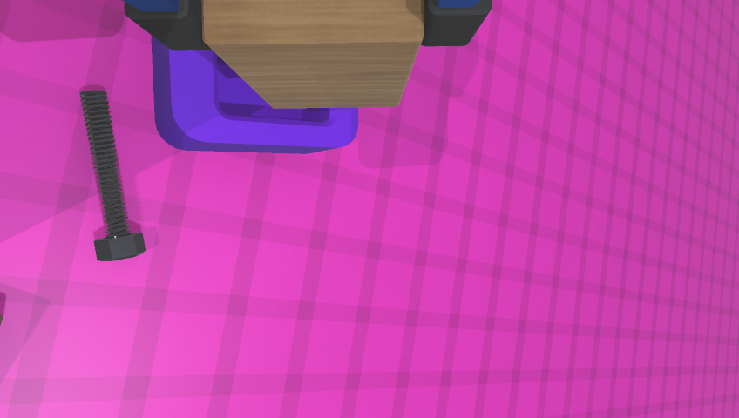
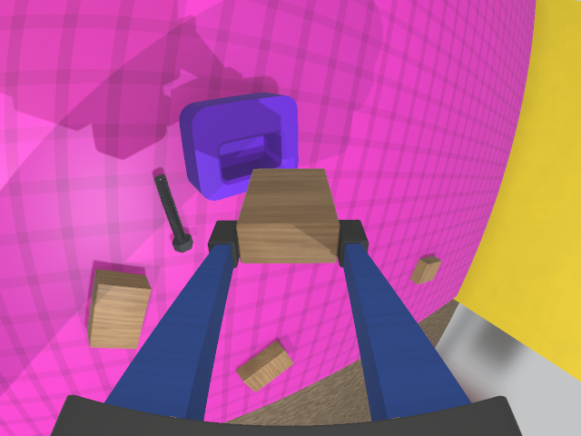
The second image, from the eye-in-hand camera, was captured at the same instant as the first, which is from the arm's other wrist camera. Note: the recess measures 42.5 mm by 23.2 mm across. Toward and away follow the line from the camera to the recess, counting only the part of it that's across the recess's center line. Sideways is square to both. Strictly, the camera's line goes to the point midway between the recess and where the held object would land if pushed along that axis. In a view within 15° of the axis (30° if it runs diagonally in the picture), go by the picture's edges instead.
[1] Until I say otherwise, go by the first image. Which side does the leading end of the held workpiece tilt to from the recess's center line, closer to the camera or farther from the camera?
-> Farther
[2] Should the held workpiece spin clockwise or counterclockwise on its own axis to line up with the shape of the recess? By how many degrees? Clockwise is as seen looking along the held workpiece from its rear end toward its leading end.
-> 1 deg counterclockwise
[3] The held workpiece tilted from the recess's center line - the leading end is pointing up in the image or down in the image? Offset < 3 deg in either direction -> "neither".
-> Down
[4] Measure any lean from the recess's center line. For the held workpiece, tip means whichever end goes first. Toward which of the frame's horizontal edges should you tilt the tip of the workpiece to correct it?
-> Toward the top edge
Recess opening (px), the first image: (279, 85)
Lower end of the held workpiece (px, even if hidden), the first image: (334, 76)
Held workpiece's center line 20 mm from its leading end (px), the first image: (329, 55)
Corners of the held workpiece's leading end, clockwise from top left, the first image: (271, 48), (397, 46), (397, 105), (272, 107)
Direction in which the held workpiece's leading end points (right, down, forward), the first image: [-0.01, -0.02, 1.00]
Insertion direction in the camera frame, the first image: [-0.58, -0.01, 0.81]
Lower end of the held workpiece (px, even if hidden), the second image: (289, 184)
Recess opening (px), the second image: (254, 156)
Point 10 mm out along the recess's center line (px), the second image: (262, 161)
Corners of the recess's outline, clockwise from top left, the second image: (220, 145), (282, 132), (283, 166), (224, 183)
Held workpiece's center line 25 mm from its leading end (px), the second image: (288, 206)
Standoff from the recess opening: 36.7 mm
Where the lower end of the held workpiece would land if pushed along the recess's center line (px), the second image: (255, 165)
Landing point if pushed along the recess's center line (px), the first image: (281, 100)
